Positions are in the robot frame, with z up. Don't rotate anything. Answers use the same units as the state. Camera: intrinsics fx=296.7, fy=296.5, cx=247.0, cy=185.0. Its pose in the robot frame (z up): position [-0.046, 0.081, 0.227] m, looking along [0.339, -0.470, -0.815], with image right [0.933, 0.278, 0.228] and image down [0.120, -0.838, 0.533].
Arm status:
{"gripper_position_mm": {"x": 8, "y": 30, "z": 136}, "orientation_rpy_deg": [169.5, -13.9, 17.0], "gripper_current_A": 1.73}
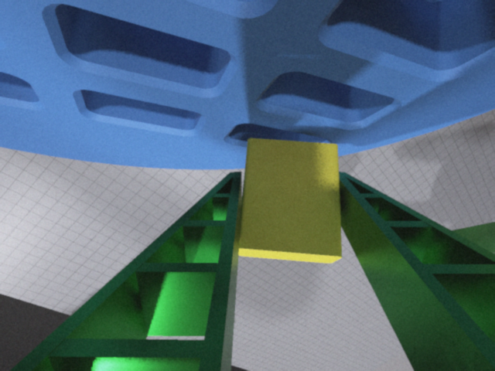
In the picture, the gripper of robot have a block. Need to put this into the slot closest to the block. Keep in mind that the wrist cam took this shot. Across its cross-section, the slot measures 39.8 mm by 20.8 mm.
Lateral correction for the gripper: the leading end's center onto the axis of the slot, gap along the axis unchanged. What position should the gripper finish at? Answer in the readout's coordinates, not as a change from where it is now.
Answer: {"x": 7, "y": 23, "z": 129}
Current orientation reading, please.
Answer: [169.5, -13.9, 17.0]
